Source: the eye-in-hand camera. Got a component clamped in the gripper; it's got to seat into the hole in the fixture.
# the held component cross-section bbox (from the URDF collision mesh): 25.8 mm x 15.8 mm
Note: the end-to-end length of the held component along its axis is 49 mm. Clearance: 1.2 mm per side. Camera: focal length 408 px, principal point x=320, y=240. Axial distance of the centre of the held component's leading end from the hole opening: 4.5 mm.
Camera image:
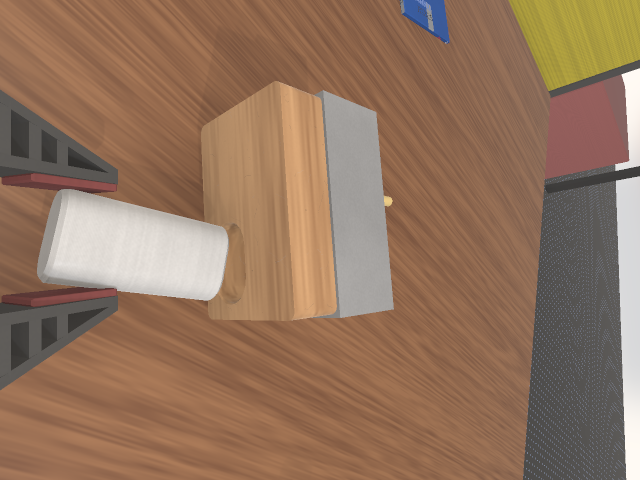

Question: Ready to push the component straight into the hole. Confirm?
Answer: No. Tilt the component's tail end 10° down in the image, pivoting on its tip. Turn it 7° counterclockwise, as seen from its tail end. Shift the component 1 mm towards the camera. Then slide it straight in.

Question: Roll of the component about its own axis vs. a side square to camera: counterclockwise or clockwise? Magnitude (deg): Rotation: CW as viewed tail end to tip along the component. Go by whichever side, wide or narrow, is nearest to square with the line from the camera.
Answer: counterclockwise, 3°

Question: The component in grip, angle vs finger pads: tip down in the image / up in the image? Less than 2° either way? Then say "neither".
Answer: down
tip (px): x=215, y=263
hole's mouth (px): x=229, y=262
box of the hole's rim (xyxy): [214, 222, 244, 302]
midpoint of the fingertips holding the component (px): x=102, y=239
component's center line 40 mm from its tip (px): x=88, y=240
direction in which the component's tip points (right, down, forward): [0.71, 0.20, 0.67]
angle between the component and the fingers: 24°
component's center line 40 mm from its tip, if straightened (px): x=87, y=265
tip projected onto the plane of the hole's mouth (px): x=227, y=263
